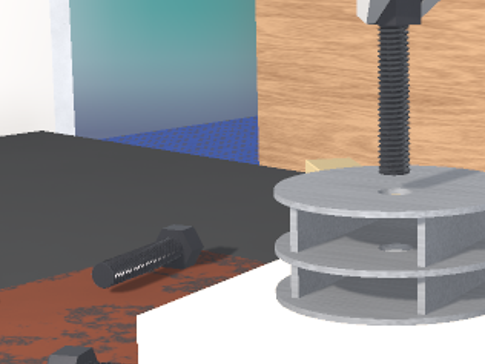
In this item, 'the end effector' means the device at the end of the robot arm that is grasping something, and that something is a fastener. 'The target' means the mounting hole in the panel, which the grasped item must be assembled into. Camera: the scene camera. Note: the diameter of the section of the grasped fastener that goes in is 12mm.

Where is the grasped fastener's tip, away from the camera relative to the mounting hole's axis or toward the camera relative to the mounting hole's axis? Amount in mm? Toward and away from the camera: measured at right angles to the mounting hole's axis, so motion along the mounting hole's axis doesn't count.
Unclear from this view: somewhere between 9.0 mm toward and 3.0 mm away. A closer look or another angle would help.
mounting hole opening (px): (395,191)
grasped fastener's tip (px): (394,172)
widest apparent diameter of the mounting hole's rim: 35 px
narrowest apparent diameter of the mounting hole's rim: 7 px
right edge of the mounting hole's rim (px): (413,191)
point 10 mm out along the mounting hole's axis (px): (395,164)
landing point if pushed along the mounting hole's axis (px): (394,191)
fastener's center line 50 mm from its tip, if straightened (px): (393,34)
